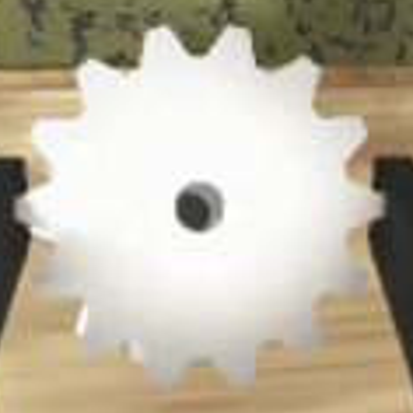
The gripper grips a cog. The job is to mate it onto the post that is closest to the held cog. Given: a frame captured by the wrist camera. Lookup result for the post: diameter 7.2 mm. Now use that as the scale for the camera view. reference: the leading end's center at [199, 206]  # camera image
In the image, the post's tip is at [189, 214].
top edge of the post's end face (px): [189, 192]
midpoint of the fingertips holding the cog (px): [199, 199]
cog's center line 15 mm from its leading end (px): [199, 206]
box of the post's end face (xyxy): [168, 192, 210, 235]
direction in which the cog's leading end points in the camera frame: [0.00, 0.00, 1.00]

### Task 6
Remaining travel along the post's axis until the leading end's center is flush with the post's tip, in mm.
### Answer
Hard to tell from nearly end-on: roughly 0 to 14 mm. A look from the side would settle it.
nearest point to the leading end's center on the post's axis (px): [196, 209]
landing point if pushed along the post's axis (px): [192, 210]
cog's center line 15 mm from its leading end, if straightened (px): [217, 194]

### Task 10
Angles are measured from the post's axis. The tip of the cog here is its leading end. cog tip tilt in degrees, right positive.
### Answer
10

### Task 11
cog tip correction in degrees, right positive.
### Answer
-10

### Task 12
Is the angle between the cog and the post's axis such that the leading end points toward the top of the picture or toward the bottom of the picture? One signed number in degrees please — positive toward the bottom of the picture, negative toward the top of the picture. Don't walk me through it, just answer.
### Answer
-7

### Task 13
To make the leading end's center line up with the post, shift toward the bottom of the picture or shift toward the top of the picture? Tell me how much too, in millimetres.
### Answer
down, 0.6 mm
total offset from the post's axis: 0.7 mm
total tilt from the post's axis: 12°
